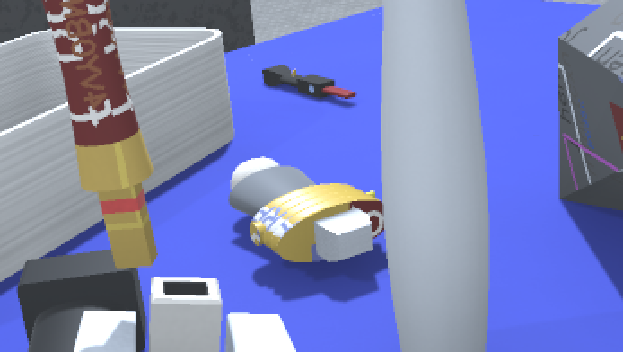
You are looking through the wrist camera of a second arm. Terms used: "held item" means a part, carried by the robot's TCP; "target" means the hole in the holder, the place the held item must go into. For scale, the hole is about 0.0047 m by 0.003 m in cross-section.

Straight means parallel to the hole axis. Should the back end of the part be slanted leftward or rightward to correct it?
It should be slanted rightward.
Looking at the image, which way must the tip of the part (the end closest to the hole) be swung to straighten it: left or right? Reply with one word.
left
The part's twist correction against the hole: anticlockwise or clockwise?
The twist correction is anticlockwise.
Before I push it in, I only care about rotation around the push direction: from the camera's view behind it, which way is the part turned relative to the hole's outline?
Clockwise
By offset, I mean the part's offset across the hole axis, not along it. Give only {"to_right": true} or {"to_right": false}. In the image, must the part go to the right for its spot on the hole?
{"to_right": true}
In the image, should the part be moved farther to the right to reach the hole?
Yes
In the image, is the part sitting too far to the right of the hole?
No
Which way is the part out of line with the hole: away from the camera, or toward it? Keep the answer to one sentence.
It is out of line away from the camera.
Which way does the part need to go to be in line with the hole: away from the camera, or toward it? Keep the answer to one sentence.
It needs to go toward the camera.
